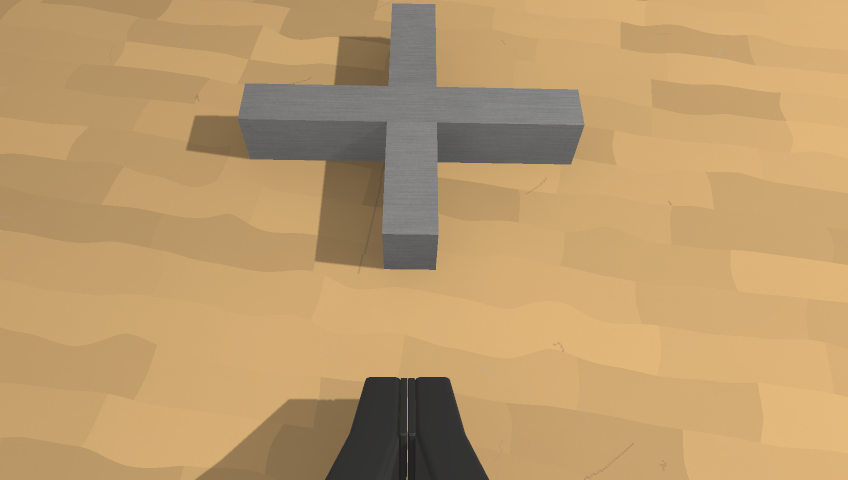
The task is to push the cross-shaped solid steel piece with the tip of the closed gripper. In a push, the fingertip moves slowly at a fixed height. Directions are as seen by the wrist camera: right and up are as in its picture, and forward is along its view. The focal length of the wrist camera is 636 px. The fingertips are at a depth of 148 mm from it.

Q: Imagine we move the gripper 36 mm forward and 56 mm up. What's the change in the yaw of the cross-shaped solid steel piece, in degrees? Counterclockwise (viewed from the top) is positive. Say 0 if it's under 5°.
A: 0

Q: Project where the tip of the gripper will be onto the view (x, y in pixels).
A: (409, 179)

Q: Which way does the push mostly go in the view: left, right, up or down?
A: up

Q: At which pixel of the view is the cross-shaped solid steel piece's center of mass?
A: (412, 124)

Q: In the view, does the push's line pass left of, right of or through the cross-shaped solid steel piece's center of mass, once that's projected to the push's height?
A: Through it
